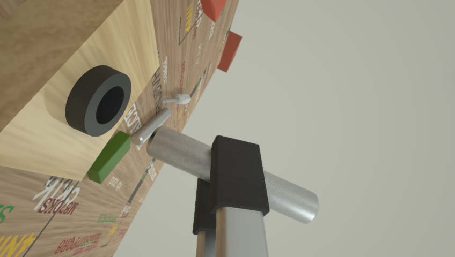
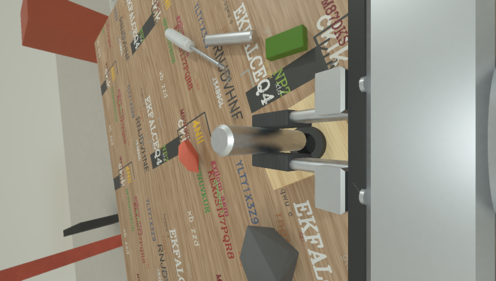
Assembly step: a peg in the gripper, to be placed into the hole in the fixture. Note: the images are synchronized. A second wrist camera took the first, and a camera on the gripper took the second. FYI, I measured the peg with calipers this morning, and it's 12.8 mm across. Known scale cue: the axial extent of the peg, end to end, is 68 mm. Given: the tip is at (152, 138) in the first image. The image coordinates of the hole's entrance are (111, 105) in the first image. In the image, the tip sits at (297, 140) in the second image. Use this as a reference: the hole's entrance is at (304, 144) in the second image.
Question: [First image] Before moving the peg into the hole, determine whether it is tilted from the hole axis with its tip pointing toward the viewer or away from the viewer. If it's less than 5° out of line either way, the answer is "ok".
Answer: ok
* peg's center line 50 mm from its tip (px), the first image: (270, 190)
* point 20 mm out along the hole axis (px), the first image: (159, 127)
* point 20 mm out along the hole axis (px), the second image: (291, 144)
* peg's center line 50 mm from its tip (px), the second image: (248, 140)
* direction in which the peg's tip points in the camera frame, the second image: [0.63, 0.00, 0.78]
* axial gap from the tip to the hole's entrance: 1.98 cm
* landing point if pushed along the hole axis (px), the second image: (310, 140)
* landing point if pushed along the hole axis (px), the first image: (103, 116)
